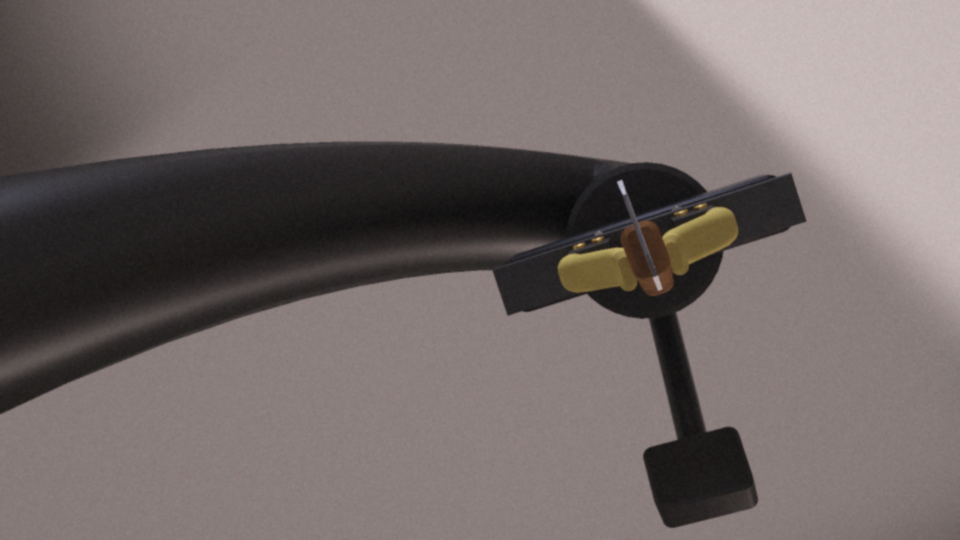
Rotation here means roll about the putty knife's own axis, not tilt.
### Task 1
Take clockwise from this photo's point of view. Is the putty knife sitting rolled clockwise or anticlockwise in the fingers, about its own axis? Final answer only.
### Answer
Anticlockwise
